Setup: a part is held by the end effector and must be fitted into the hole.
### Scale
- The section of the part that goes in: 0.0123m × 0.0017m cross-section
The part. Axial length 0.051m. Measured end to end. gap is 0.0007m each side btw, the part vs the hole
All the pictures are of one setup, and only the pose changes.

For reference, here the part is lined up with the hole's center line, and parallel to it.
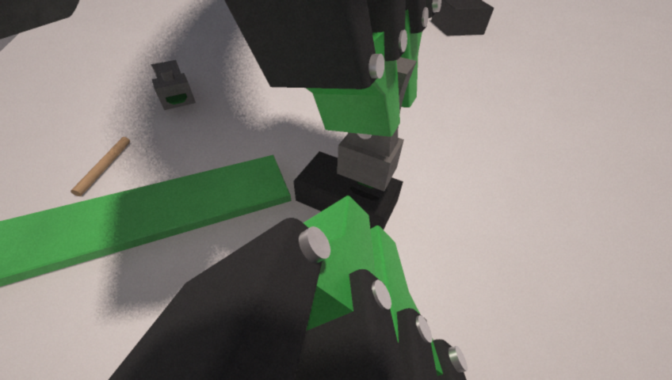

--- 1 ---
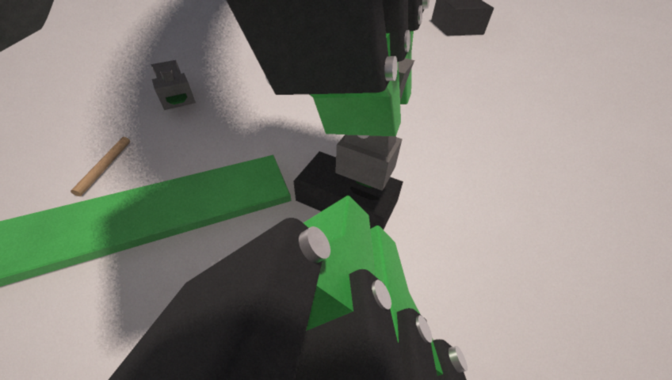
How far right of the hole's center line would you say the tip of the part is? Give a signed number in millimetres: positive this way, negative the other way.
-1

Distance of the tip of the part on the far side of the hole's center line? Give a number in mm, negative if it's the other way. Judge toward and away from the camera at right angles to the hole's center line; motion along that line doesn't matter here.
0

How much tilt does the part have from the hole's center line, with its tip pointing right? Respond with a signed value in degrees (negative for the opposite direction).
0
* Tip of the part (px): (363, 184)
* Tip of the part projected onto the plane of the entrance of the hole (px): (362, 193)

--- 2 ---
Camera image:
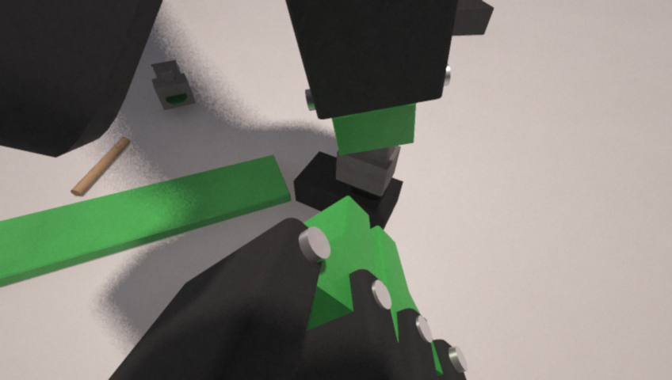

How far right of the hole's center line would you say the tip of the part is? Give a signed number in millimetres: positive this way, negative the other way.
-1

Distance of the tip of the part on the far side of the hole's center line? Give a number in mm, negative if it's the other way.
0

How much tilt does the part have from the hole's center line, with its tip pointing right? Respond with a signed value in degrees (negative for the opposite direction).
0
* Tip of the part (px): (363, 190)
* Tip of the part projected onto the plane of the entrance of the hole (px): (362, 193)

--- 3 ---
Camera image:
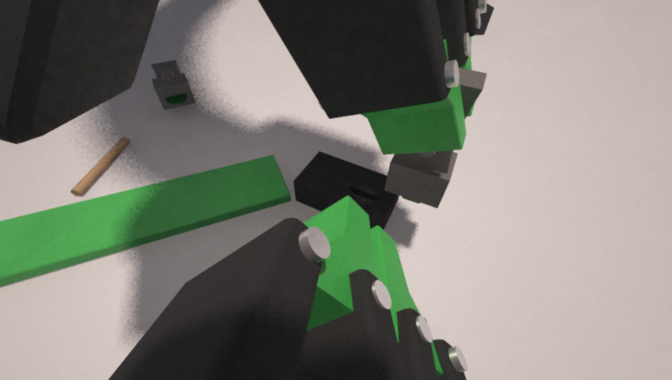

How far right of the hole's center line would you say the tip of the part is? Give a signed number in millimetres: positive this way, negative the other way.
19

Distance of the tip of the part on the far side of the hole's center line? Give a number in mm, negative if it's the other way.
-3

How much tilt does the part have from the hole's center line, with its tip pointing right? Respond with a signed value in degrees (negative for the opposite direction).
1
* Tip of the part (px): (411, 199)
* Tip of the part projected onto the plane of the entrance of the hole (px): (407, 210)

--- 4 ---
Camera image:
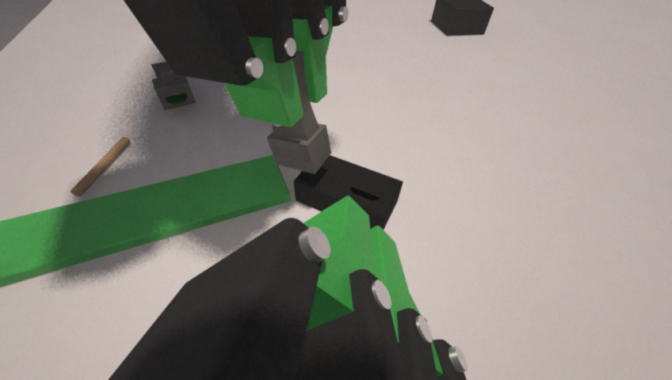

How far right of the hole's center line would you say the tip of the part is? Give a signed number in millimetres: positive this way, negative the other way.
-25

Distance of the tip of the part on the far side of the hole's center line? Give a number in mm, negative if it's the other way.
11

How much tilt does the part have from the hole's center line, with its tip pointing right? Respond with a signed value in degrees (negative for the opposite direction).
10
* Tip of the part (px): (308, 173)
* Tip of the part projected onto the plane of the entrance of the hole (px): (308, 174)

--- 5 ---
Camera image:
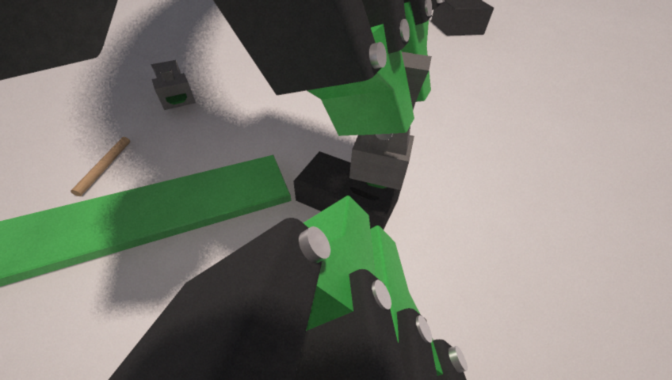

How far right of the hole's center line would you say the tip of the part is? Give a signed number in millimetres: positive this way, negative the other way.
4

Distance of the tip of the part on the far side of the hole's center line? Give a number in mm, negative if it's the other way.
-1

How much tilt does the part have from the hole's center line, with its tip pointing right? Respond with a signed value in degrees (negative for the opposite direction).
0
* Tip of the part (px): (375, 185)
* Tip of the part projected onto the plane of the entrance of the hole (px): (373, 197)

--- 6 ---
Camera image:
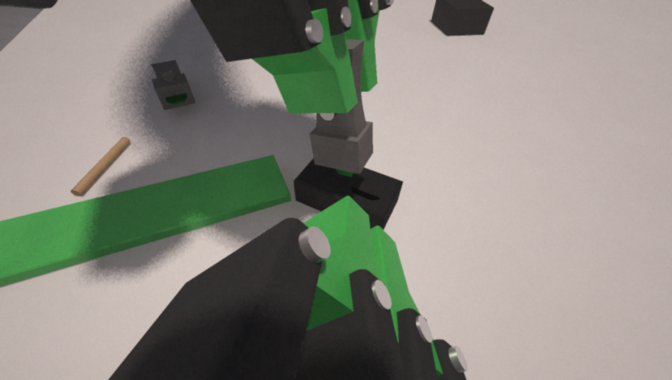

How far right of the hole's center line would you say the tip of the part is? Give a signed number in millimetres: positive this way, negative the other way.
-9

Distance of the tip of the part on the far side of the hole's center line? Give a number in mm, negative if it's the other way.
4

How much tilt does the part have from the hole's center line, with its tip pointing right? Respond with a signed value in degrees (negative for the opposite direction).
8
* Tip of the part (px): (345, 174)
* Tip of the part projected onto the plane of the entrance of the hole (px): (344, 185)

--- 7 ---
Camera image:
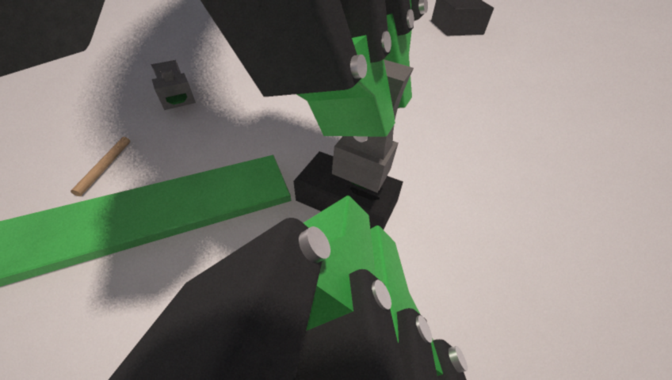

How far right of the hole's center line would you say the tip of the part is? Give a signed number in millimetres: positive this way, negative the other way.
-3

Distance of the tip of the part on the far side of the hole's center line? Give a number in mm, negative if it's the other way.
1

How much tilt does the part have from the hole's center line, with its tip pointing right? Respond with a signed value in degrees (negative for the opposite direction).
-2
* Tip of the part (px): (359, 185)
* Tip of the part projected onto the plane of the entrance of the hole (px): (358, 192)
